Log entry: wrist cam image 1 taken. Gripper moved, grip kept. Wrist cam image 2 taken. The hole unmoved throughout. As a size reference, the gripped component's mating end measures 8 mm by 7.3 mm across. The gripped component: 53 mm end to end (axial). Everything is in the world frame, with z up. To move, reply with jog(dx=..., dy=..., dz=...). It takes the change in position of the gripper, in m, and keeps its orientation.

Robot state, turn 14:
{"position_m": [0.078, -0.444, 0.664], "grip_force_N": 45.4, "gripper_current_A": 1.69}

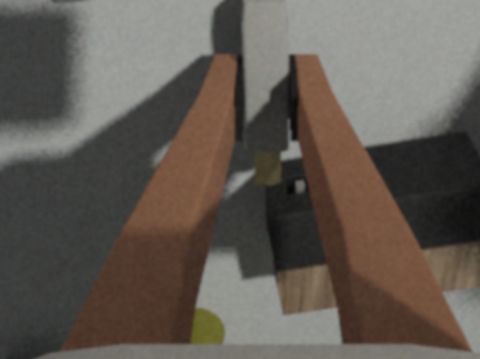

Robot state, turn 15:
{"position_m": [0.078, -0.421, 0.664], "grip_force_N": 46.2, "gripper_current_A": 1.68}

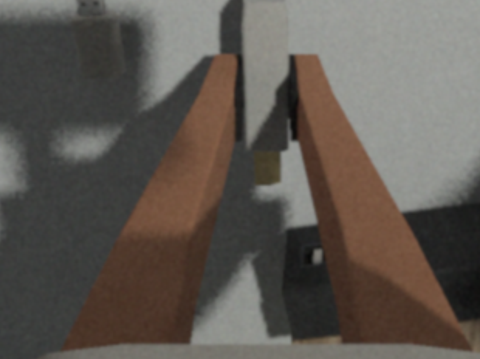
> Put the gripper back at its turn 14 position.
jog(dx=0.000, dy=-0.023, dz=0.000)
